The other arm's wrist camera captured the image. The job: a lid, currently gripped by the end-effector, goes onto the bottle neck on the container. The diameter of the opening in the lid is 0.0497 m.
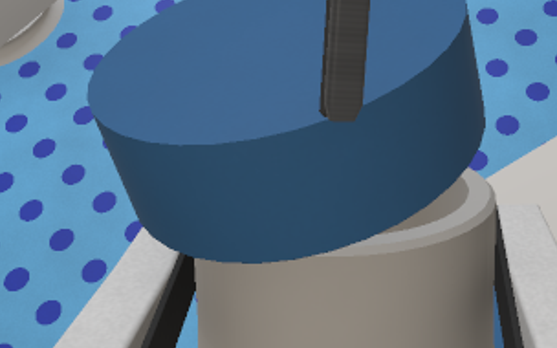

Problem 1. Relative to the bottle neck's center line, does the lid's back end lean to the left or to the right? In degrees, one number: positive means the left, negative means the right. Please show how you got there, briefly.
Leading end at (309, 142)
10 mm back along its center line: (292, 86)
If it were straight, that would be at (307, 78)
The difference has a component of 14.5 px to the left
At about 6.8 px/mm, that's 14.5 / 6.8 = 2.1 mm
Its back end leans asin(2.1 / 10) = 12° that way, so its leading end points to the right
Final answer: 12
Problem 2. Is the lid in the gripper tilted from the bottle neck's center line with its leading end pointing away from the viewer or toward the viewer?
away
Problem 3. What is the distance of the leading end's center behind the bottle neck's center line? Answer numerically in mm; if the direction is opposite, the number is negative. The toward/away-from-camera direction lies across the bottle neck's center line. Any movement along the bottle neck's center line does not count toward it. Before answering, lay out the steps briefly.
Leading end at (309, 142), bottle neck at (345, 188)
Gap along the axis ≈ 9.5 mm
Pushed straight on, it lands at (310, 201)
Its miss has a component of 12.0 px toward the viewer
Scale that way ≈ 2.19 px/mm
Offset = 12.0 / 2.19 = 5.5 mm
Final answer: -5.5
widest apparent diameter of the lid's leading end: 363 px
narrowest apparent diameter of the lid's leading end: 190 px
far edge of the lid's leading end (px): (301, 63)
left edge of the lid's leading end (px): (136, 178)
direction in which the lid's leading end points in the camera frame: [0.19, 0.85, 0.49]
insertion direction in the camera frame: [0.00, 0.97, 0.22]
